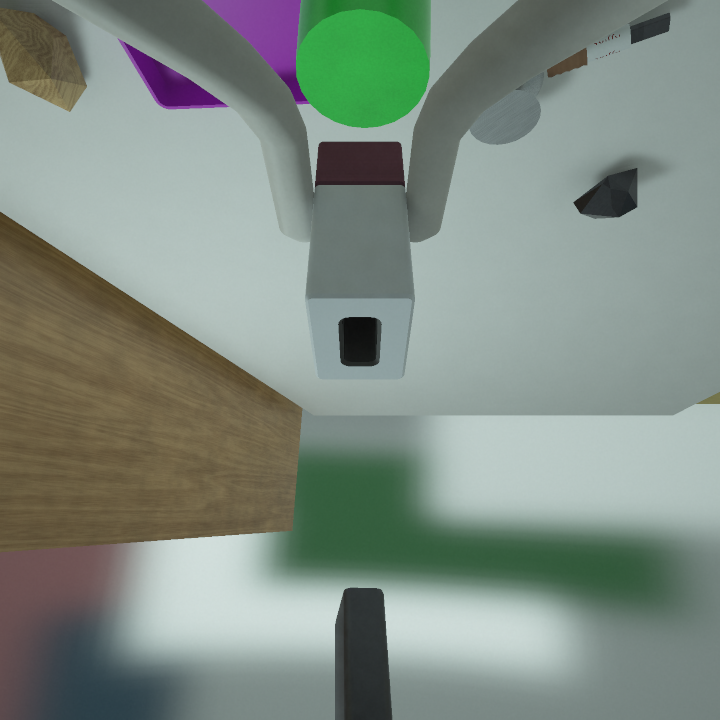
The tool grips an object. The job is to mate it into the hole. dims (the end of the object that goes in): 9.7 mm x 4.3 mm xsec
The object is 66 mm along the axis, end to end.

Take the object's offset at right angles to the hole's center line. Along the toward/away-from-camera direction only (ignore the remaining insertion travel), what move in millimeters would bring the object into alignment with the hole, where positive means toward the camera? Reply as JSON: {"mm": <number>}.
{"mm": 8.0}
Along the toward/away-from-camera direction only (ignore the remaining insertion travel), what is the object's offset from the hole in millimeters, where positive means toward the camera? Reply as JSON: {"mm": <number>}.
{"mm": -8.0}
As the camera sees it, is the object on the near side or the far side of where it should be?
the far side
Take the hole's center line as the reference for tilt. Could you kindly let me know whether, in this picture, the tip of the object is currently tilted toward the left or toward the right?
The tip is tilted toward the left.
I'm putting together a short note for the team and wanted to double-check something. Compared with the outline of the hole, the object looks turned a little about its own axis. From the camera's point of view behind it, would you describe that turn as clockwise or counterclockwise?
Clockwise
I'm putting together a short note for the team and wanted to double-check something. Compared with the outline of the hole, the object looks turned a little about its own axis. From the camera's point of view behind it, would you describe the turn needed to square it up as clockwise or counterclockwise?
Counterclockwise
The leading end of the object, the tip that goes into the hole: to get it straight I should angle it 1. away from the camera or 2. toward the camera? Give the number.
2
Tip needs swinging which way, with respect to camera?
Toward the camera.
